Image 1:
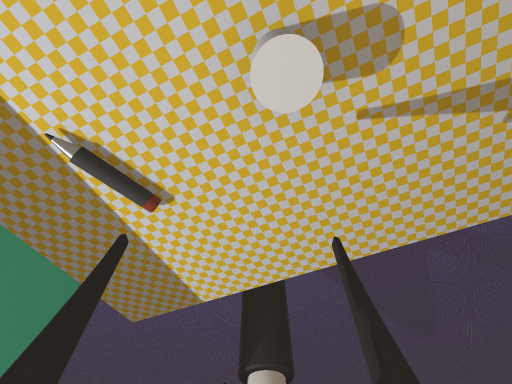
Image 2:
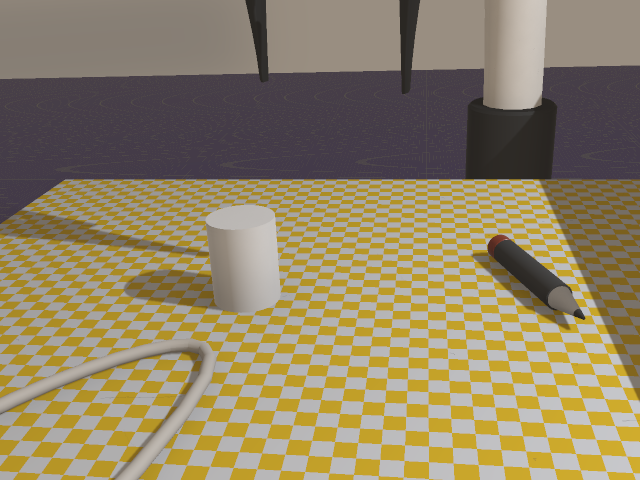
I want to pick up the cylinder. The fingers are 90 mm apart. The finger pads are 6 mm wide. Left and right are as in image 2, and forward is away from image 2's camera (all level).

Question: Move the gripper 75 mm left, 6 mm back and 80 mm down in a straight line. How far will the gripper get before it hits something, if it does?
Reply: About 101 mm
